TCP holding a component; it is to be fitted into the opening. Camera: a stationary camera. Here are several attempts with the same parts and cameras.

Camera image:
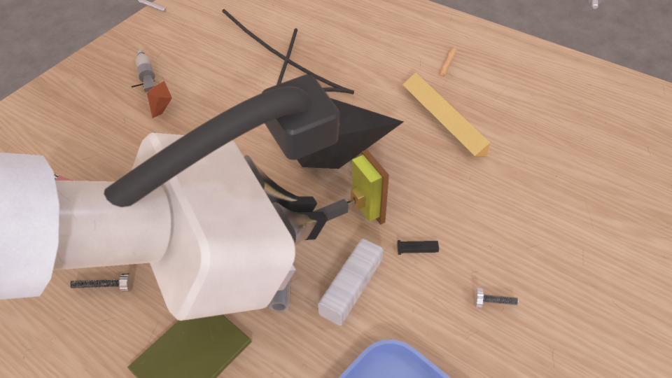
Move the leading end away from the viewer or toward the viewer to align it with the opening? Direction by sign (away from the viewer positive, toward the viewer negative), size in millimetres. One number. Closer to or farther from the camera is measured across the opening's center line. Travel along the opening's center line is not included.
2

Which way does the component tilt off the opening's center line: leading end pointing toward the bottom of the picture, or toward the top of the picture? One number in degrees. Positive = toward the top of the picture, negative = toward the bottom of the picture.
-2.8

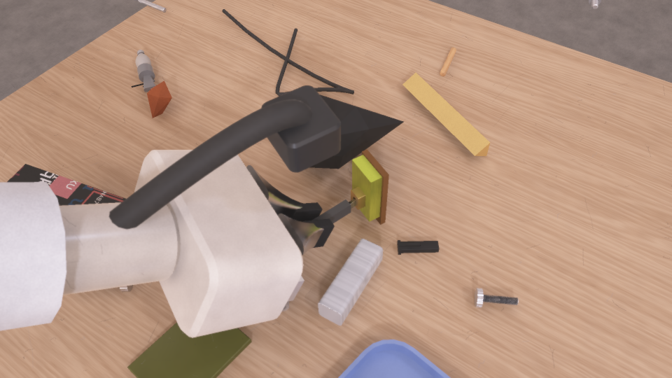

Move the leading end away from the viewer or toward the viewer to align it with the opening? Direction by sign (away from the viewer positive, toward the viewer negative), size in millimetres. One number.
1

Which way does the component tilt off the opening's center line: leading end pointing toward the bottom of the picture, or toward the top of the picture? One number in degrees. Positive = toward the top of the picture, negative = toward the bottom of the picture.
5.9
